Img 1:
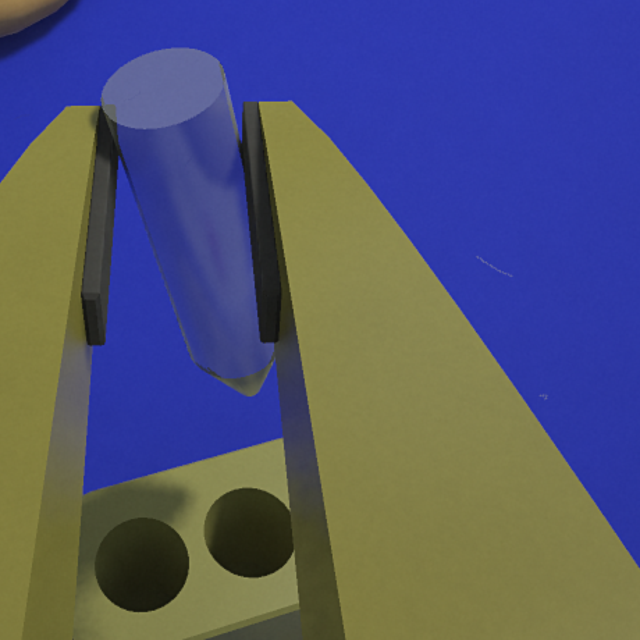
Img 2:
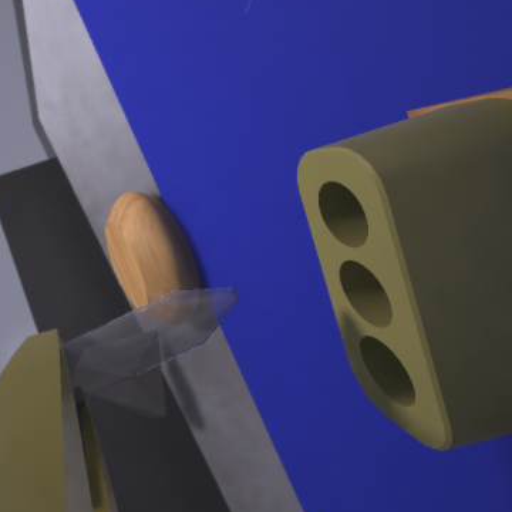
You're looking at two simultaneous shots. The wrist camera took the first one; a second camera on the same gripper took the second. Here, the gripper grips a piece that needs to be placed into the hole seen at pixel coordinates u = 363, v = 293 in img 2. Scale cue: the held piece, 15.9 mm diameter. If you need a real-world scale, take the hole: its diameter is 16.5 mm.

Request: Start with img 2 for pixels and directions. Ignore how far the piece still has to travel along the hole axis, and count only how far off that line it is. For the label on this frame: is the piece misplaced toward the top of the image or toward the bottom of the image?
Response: Top

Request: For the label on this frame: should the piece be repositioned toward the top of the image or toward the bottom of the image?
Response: Bottom

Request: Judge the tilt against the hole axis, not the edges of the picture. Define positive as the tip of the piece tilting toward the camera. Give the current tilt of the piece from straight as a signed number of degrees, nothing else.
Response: 7

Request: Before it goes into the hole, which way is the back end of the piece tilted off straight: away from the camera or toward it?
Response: The back end is tilted 7° away from the camera.

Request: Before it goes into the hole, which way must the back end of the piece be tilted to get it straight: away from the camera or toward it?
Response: The back end must be tilted 7° toward the camera.

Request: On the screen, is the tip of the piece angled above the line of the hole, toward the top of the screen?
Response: Yes

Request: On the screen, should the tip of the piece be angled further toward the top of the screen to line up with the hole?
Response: No

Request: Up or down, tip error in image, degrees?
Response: Up 9°

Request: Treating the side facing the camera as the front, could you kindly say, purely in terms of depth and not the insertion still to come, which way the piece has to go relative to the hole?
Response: Toward the front
